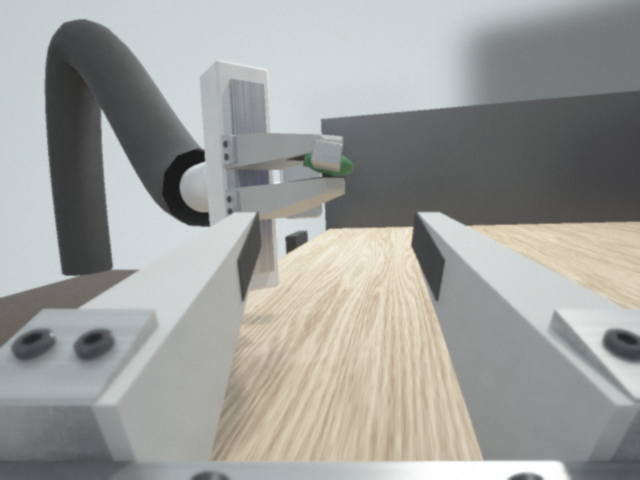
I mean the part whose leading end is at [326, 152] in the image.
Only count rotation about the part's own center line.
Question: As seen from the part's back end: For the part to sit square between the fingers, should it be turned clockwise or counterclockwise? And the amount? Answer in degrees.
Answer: clockwise, 13°
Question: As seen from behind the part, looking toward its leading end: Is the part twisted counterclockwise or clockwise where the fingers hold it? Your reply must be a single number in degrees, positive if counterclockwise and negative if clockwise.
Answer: 13
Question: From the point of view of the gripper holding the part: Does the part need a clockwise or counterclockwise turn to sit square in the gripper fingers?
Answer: clockwise
